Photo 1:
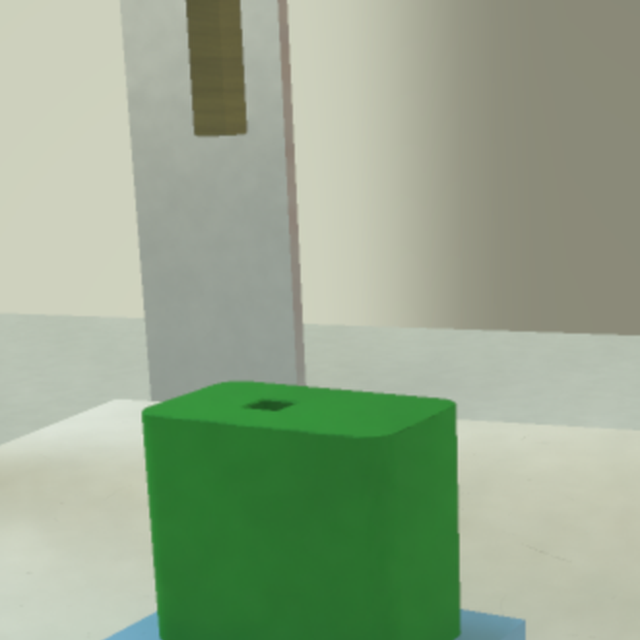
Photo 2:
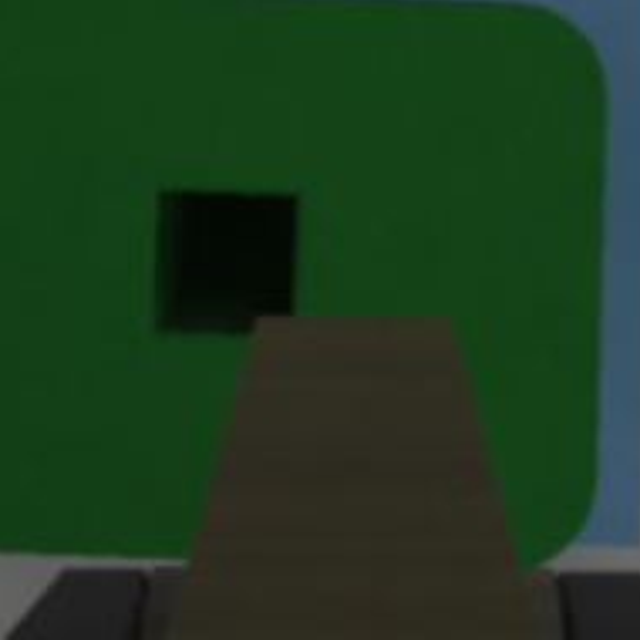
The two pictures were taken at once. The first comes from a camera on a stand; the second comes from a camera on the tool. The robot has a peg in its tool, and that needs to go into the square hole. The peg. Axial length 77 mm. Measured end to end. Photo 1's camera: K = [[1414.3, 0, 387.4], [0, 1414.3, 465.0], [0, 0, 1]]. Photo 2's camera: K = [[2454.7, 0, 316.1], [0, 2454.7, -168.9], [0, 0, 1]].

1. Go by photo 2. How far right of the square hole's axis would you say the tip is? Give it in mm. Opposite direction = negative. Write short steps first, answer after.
Tip at (353, 413), square hole at (224, 263)
Gap along the axis ≈ 69.7 mm
Pushed straight in, it lands at (353, 263)
Its miss has a component of 129.6 px right
Scale that way ≈ 12.62 px/mm
Offset = 129.6 / 12.62 = 10.3 mm
Answer: +10.3

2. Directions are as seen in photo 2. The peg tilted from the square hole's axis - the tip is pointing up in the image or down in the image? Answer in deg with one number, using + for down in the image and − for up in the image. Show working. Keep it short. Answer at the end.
Tip at (353, 413)
30 mm back along its center line: (353, 550)
If it were straight, that would be at (353, 545)
The difference has a component of 5.5 px down in the image
At about 26.31 px/mm, that's 5.5 / 26.31 = 0.2 mm
Its tail end leans asin(0.2 / 30) = 0° that way
Answer: 0

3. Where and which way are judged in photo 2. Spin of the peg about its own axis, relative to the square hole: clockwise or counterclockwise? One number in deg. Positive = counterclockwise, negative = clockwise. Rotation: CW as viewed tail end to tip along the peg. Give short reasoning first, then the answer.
Across its tip, its midline runs from (267, 412) to (440, 413)
Matched to the square hole, that would run from (267, 409) to (440, 416)
So it's rolled about 2° counterclockwise
Answer: +2

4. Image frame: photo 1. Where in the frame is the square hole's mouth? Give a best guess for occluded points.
(270, 404)

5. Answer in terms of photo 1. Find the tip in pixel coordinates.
(220, 135)

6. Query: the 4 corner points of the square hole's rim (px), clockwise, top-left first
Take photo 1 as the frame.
(240, 407), (264, 398), (299, 401), (276, 410)

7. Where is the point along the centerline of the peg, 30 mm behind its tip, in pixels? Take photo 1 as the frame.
(213, 12)

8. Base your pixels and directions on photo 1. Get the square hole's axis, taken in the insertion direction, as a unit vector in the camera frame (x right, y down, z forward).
[0.03, 0.96, 0.27]

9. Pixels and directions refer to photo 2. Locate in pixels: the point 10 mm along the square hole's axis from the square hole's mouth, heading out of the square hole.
(217, 278)

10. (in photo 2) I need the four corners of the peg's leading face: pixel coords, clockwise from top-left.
(267, 325), (440, 326), (440, 501), (266, 500)

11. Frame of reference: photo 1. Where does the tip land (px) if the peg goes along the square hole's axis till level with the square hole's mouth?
(237, 401)
